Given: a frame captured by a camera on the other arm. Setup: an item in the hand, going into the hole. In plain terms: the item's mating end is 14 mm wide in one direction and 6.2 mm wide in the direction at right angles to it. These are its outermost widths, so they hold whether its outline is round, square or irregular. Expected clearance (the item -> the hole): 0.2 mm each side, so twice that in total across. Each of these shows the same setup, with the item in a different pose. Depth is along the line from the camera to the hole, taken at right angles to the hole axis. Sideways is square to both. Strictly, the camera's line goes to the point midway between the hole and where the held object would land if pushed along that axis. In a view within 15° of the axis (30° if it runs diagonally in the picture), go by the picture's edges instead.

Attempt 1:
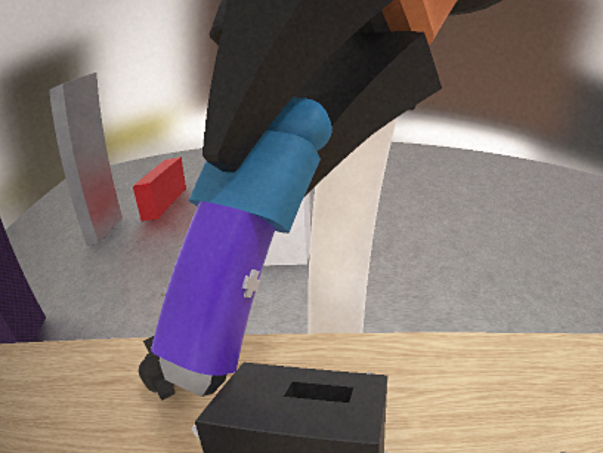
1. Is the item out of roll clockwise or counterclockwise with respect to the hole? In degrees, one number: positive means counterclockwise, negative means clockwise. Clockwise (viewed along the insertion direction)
-6
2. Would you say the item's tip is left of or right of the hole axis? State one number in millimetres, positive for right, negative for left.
-28

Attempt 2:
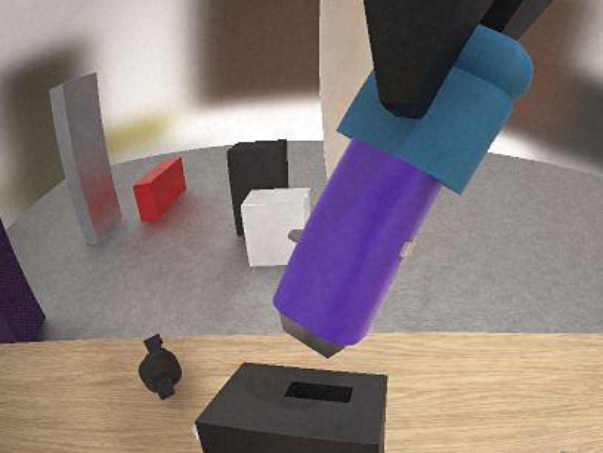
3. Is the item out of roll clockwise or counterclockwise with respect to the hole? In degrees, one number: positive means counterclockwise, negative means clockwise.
-13
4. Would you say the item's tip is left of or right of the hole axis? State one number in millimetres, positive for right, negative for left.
-1
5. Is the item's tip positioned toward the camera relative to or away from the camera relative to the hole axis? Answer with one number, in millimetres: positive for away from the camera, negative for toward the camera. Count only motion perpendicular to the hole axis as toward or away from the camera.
-5

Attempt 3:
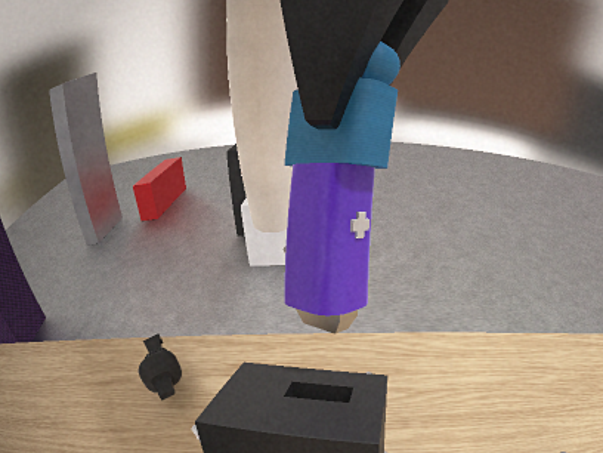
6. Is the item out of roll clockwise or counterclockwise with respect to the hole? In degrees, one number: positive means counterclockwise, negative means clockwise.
-30
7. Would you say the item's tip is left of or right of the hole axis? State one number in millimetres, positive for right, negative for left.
2
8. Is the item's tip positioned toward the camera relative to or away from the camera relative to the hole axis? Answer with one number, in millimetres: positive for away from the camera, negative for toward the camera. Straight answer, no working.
11

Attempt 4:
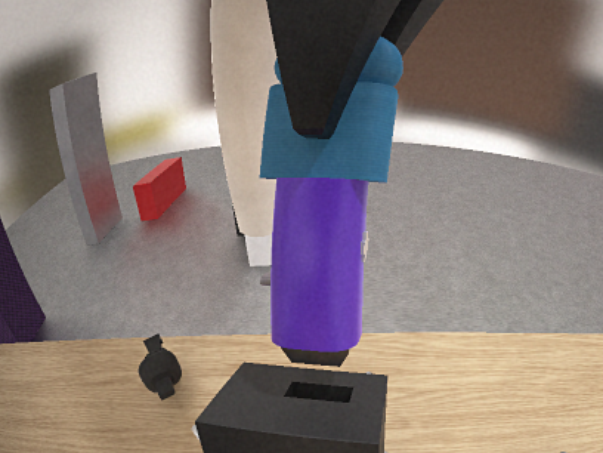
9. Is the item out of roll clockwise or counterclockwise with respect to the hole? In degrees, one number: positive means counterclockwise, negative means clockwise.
0
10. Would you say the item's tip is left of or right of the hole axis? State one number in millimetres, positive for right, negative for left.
0
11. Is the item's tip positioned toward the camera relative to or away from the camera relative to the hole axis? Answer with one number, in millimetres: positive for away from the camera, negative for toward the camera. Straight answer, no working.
0

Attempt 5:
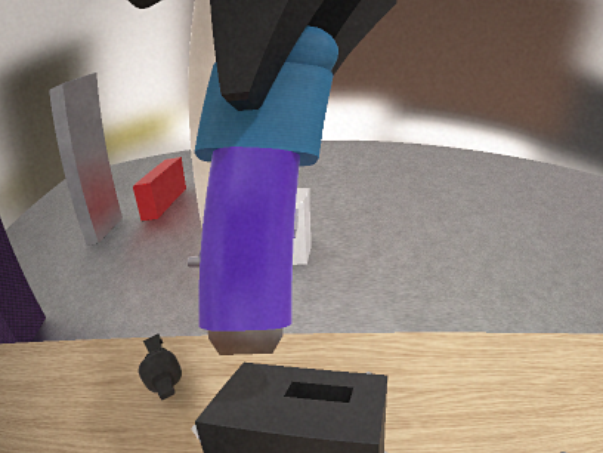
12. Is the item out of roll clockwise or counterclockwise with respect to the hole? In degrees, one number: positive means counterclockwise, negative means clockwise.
23
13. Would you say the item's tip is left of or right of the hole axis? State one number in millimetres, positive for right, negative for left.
-14
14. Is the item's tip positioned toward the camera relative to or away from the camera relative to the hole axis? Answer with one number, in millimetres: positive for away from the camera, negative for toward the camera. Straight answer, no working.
-3

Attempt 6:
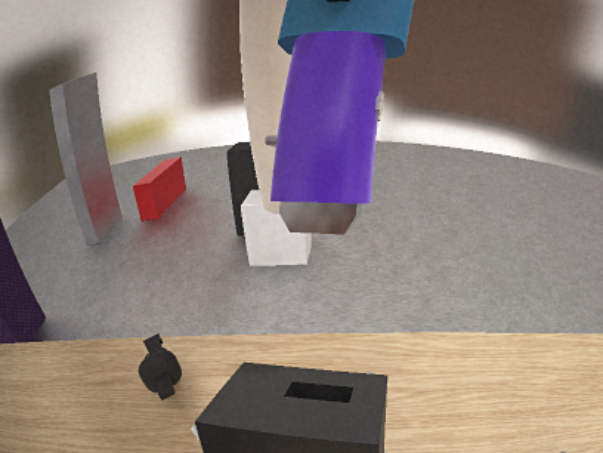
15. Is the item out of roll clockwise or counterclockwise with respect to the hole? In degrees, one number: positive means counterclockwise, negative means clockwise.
0
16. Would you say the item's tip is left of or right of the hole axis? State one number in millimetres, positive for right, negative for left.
0
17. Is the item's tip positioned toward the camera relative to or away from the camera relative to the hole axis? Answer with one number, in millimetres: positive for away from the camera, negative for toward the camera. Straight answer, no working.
0

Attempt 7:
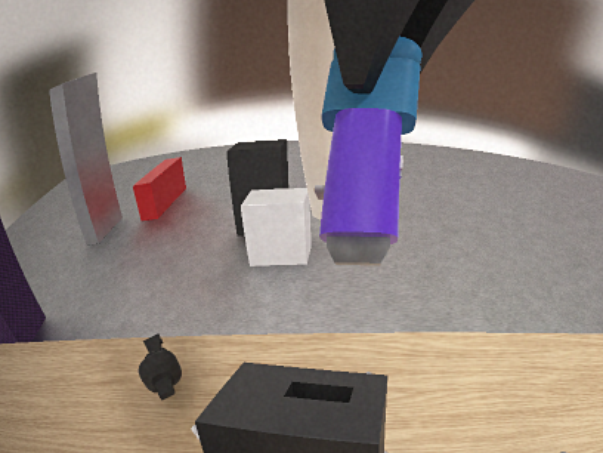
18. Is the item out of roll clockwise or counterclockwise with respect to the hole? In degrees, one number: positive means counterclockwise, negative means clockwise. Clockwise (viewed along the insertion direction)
5
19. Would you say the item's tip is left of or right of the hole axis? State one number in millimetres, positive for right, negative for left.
8
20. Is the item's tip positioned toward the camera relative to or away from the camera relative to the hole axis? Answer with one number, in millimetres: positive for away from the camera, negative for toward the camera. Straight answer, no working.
13

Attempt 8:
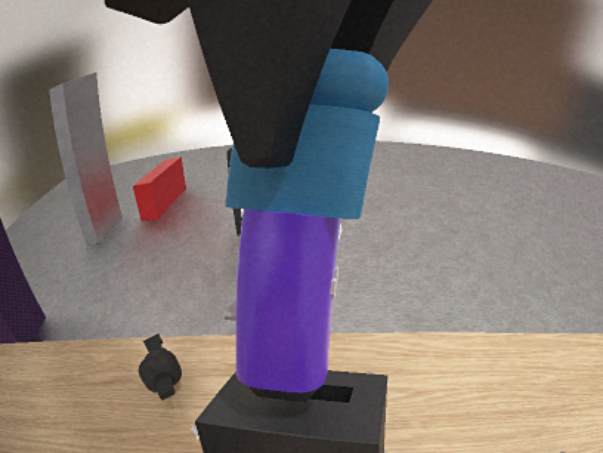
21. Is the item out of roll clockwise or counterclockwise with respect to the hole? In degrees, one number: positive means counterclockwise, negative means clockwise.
6
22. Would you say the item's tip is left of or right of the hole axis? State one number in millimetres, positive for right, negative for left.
-8
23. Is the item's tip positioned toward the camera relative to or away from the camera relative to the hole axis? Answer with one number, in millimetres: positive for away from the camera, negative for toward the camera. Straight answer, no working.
-4
